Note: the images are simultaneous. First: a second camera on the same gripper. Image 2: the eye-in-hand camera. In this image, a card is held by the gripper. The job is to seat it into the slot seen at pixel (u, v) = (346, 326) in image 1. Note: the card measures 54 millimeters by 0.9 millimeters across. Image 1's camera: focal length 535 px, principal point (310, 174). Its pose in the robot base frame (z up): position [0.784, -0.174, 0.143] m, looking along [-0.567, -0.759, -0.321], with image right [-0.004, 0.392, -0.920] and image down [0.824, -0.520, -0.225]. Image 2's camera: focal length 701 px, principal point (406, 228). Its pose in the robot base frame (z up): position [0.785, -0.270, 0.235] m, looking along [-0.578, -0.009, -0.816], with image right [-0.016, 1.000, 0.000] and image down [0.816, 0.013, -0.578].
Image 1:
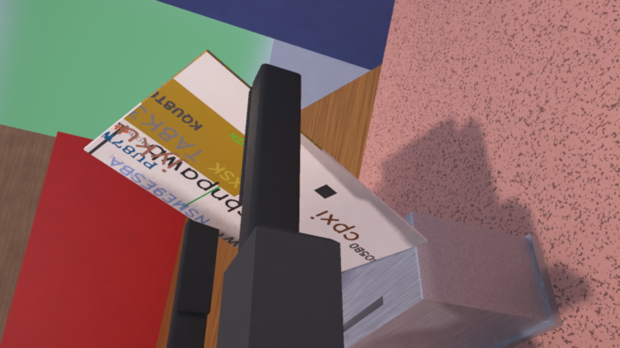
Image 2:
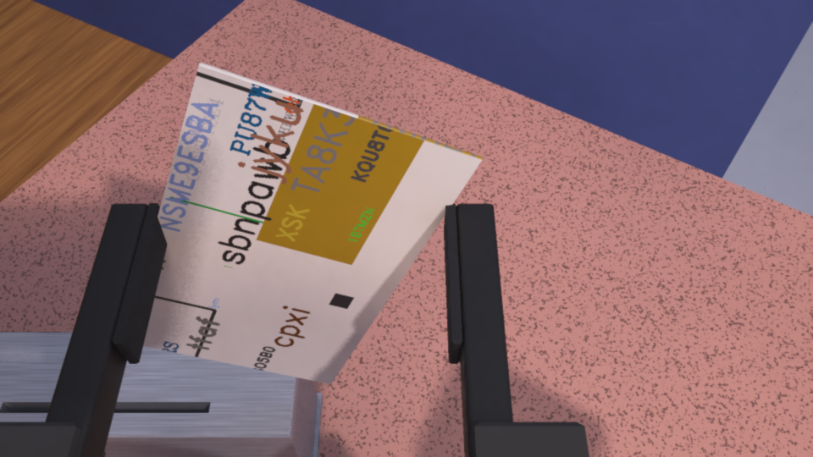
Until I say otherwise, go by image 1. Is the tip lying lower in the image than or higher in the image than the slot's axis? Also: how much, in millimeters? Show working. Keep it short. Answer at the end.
Tip at (356, 265), slot at (346, 326)
Gap along the axis ≈ 13.6 mm
Pushed straight in, it lands at (393, 272)
Its miss has a component of 60.8 px up in the image
Scale that way ≈ 2.87 px/mm
Offset = 60.8 / 2.87 = 21.2 mm
Answer: Higher, 21.2 mm
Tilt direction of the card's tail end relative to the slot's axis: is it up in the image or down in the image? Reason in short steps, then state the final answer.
Tip at (356, 265)
50 mm back along its center line: (245, 183)
If it were straight, that would be at (206, 236)
The difference has a component of 53.7 px up in the image
At about 3.46 px/mm, that's 53.7 / 3.46 = 15.5 mm
Its tail end leans asin(15.5 / 50) = 18° that way, so its tip points down in the image
Answer: Up
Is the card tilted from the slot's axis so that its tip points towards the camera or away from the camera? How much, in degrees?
Away, 19°
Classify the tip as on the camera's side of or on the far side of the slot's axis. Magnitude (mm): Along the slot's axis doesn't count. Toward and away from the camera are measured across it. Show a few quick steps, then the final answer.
Image 1: tip at (356, 265), slot at (346, 326)
Image 2: tip at (232, 363), slot at (105, 407)
Let g be the gap along the axis, d the offset away from image 1's camera, and s the offset downward in image 1
s ≈ -21.2 mm
In image 1 it looks -1.0 mm out along the axis: 0.9 g + 0.43 d + 0.02 s = -1.0
In image 2 it looks -12.8 mm out along the axis: 0.51 g + 0.83 d - 0.24 s = -12.8
Solving: g = 13.7 mm, d = -30.0 mm
Answer: Camera's side, 30.0 mm
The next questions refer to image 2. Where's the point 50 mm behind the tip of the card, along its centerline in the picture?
(290, 240)
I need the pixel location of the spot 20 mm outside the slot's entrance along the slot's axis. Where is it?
(76, 377)
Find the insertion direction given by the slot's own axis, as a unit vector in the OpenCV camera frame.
[0.00, 0.58, 0.82]
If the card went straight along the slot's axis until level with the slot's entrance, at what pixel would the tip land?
(242, 383)
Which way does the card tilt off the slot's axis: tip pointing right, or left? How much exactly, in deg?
Left, 24°
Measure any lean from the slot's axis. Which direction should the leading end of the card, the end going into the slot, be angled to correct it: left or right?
right
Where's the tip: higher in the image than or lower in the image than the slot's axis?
Higher
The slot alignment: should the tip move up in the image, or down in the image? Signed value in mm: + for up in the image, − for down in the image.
-6.8
